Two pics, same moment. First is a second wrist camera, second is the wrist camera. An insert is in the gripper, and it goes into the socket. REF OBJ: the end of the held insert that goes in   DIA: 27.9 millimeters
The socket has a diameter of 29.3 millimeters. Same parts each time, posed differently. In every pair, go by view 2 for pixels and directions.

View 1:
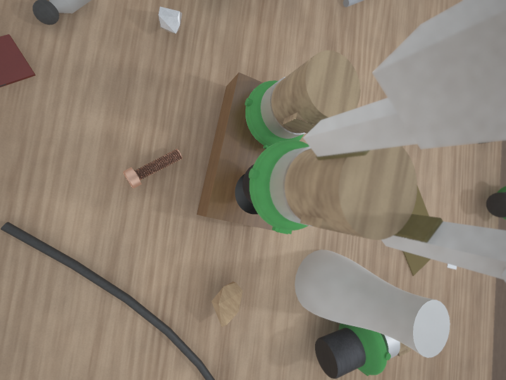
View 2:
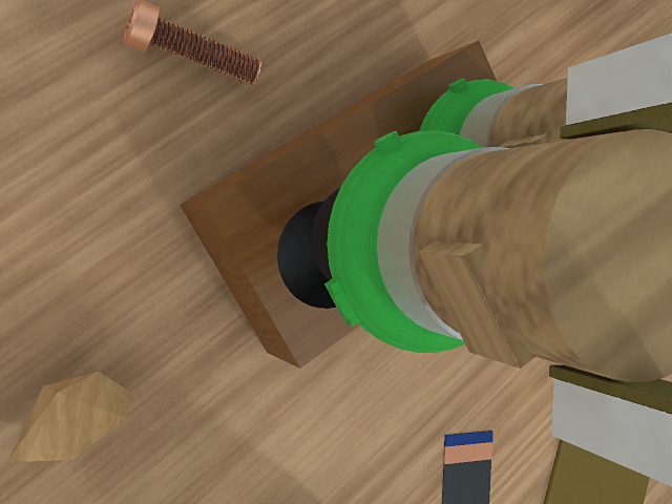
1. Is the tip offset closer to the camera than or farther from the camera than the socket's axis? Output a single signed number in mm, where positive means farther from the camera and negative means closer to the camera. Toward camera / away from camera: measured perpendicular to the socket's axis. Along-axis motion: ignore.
1.8

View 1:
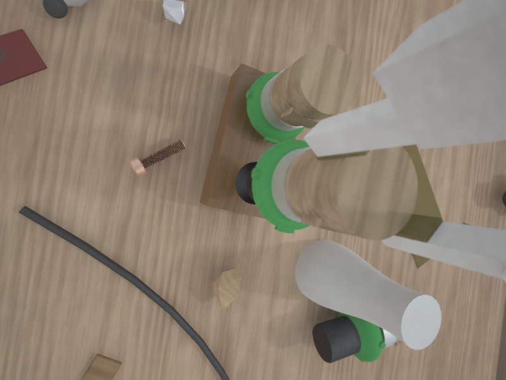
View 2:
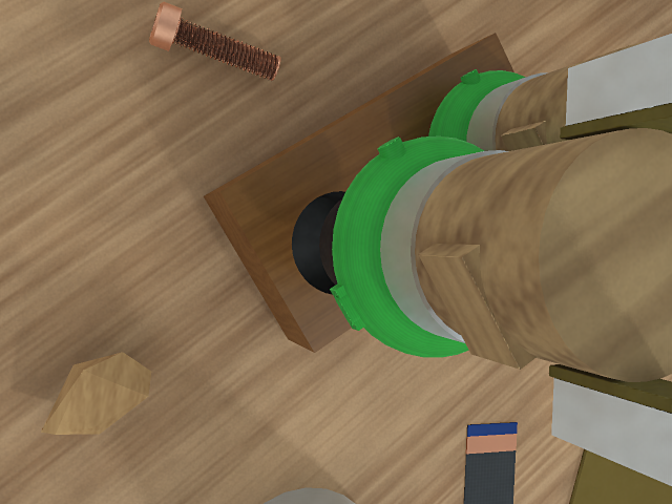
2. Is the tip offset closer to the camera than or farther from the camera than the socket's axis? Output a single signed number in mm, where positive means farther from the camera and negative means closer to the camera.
0.0

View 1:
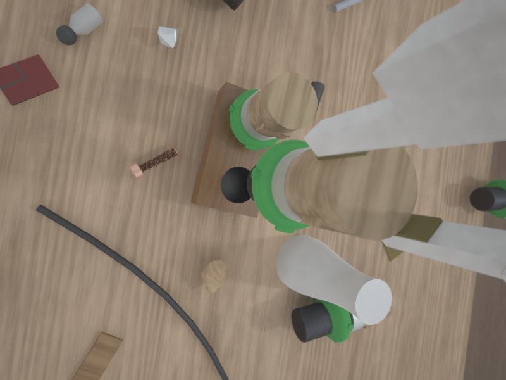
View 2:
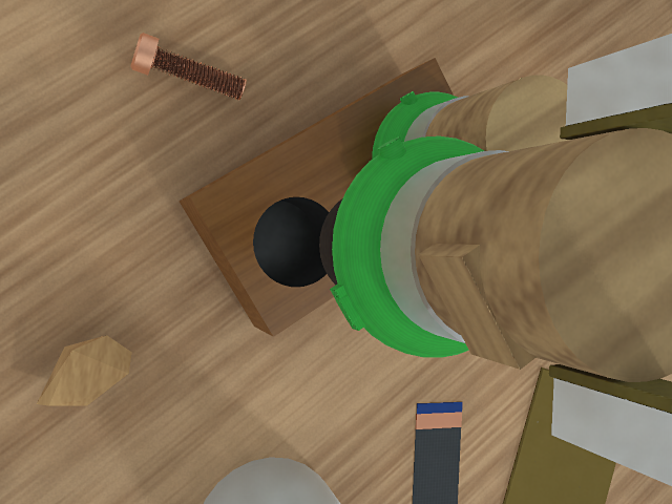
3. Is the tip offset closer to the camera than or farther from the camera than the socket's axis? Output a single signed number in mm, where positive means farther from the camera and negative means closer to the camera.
2.9

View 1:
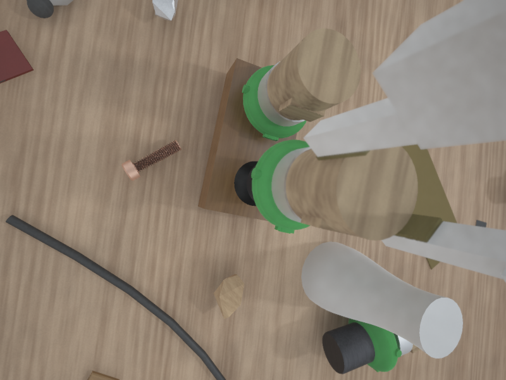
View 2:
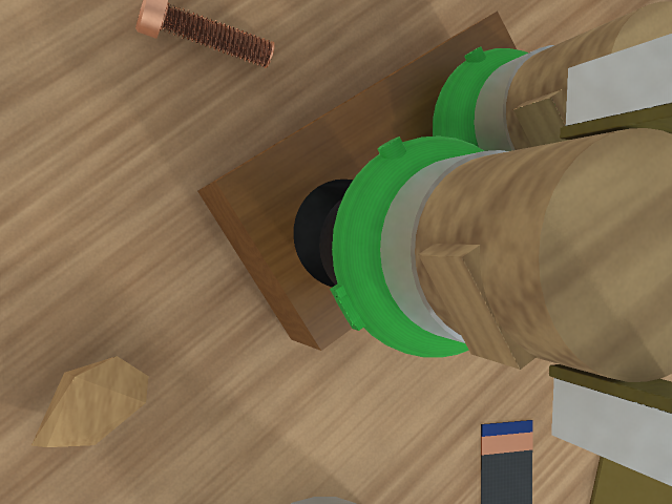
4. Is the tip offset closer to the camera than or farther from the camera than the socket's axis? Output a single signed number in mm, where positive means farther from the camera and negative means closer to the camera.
2.3
